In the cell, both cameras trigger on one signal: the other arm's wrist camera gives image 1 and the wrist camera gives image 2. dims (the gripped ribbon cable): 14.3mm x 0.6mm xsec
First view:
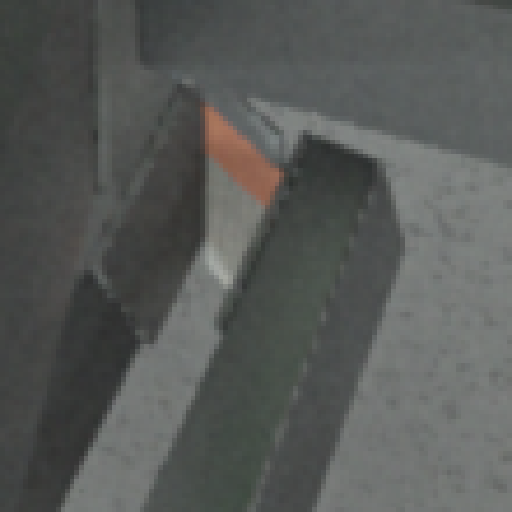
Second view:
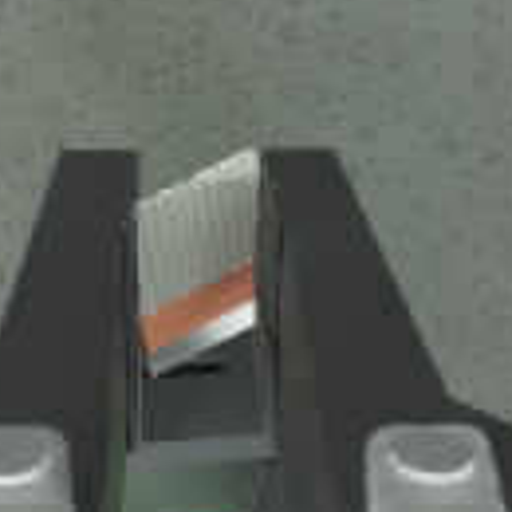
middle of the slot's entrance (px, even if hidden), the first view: (306, 42)
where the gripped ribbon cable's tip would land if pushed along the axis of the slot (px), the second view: (220, 377)
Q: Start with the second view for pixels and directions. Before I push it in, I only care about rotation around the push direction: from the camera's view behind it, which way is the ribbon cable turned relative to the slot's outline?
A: Counterclockwise
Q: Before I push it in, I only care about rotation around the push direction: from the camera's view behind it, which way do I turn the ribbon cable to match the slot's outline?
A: Clockwise
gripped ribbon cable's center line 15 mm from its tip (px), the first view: (244, 223)
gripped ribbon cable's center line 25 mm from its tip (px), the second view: (187, 184)
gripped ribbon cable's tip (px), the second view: (213, 342)
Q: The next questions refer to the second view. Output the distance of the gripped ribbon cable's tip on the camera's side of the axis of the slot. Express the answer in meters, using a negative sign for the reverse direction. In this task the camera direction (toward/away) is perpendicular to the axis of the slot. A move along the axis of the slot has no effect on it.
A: +0.0028
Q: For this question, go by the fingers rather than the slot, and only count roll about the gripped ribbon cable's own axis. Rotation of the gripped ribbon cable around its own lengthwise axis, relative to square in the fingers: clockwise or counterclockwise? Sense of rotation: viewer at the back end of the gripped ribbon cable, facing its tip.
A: counterclockwise
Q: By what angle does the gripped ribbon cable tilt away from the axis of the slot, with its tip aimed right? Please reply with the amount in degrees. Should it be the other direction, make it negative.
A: -1
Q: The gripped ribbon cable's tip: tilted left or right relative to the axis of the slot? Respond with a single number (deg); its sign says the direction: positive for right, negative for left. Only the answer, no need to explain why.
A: -1
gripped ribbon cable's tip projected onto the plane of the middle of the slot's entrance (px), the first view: (229, 35)
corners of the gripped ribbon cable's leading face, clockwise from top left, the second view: (149, 372), (271, 308), (274, 313), (152, 377)
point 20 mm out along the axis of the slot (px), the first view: (322, 218)
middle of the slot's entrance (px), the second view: (155, 370)
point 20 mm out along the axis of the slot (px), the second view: (124, 252)
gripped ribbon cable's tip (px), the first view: (236, 94)
